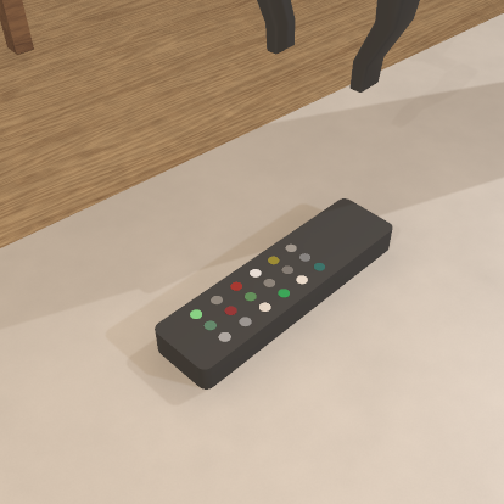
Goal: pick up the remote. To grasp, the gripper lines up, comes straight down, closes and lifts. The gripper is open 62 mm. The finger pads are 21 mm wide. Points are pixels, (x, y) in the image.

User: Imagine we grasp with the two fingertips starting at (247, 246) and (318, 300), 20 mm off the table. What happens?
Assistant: The fingers miss it, and close on air.
